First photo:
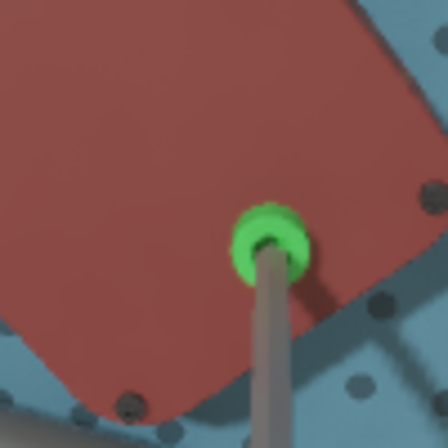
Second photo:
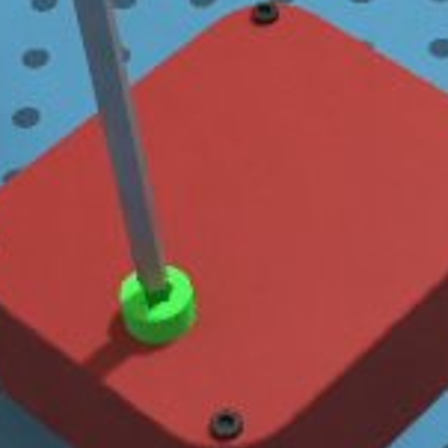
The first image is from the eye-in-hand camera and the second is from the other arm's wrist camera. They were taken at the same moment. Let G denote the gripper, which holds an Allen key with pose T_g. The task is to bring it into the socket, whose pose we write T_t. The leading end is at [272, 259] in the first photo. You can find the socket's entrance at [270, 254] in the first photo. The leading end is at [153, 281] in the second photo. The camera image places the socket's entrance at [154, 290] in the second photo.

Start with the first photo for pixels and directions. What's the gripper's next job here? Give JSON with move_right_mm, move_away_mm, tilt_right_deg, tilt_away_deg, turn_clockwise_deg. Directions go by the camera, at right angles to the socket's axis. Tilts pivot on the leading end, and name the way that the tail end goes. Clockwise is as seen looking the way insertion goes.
{"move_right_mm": -0.2, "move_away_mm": 0.1, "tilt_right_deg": 0, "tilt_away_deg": 0, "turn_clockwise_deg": 0}
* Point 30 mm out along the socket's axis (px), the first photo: [268, 357]
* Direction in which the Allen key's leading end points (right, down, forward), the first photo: [0.02, -0.50, 0.87]
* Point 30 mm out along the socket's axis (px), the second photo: [121, 132]
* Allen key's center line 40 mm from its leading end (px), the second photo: [105, 60]
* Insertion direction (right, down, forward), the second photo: [0.01, 0.60, 0.80]
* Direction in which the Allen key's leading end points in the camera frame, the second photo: [0.02, 0.60, 0.80]
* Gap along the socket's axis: 2.3 mm
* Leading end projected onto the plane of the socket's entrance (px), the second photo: [156, 291]
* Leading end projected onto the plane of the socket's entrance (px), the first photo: [272, 253]
